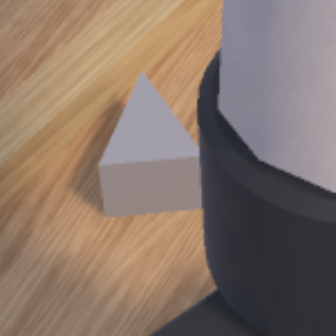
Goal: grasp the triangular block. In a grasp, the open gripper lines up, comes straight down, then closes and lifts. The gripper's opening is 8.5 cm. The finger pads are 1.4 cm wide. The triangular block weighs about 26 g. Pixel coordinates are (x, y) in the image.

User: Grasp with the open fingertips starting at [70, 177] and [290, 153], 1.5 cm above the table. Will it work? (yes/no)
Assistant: yes
